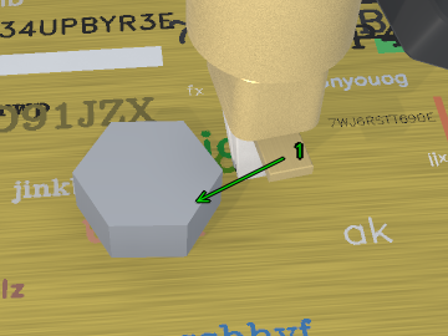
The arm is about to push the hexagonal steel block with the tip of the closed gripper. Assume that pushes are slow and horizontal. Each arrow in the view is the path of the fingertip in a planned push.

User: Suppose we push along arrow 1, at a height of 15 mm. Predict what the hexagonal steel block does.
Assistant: It slides, and turns clockwise by about 20° (seen from above).

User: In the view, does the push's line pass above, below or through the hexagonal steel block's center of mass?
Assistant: Below it

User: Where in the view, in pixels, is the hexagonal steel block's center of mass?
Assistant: (148, 188)

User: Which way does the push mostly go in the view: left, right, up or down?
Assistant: left

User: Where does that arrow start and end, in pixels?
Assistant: From (283, 158) to (197, 201)
